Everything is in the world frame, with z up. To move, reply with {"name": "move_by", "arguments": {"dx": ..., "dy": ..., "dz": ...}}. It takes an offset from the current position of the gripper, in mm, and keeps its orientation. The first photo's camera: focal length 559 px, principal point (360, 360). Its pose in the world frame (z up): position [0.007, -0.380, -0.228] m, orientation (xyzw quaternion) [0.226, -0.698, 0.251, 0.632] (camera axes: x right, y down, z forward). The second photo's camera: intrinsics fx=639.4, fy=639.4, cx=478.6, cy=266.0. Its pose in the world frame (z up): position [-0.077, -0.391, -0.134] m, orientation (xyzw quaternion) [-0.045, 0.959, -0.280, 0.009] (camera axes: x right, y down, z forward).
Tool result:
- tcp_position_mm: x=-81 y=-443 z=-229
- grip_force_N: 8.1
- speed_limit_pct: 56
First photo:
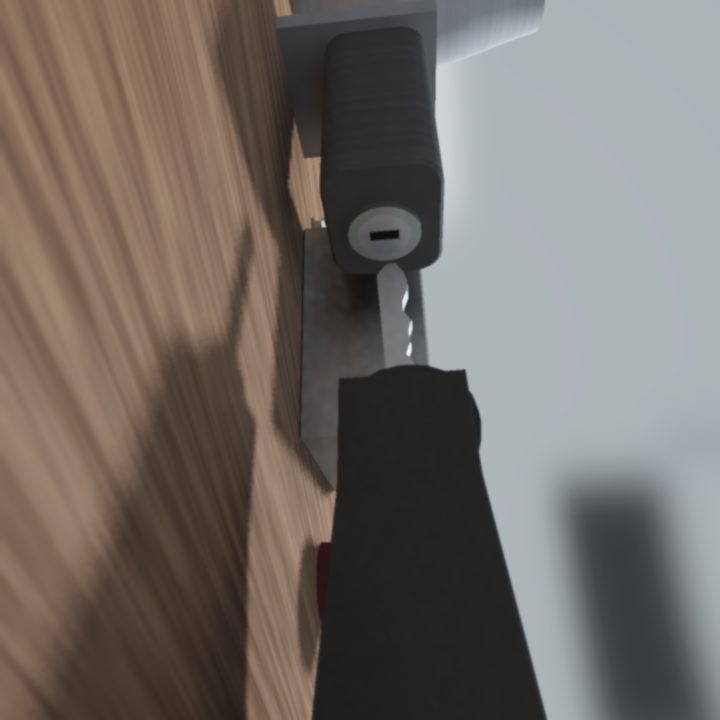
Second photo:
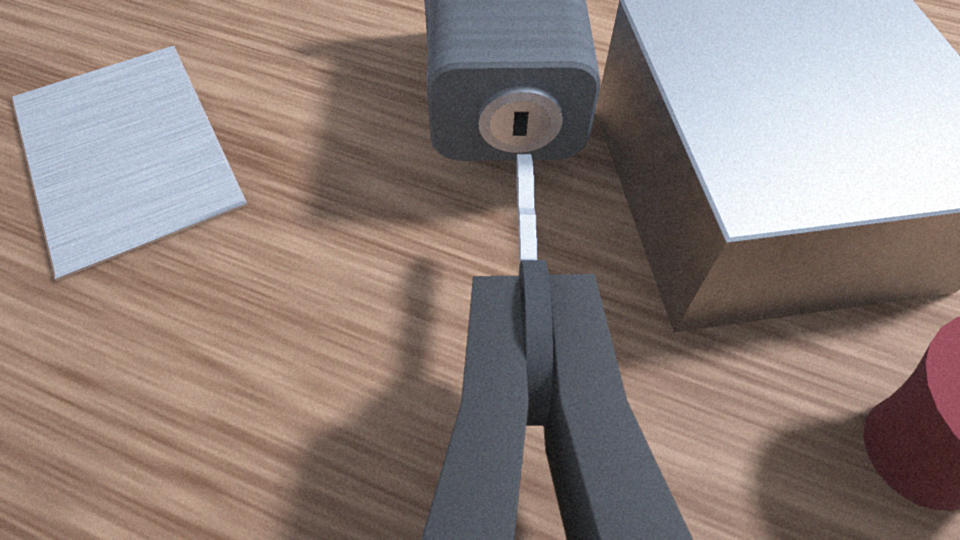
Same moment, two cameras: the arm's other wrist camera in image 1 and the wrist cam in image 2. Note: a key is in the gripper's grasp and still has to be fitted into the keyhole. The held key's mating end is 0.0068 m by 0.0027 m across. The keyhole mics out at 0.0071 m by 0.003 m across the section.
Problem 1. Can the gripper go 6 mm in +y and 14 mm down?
{"name": "move_by", "arguments": {"dx": 0, "dy": 6, "dz": -14}}
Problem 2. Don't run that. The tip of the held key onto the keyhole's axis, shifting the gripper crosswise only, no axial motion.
{"name": "move_by", "arguments": {"dx": 0, "dy": 0, "dz": -1}}
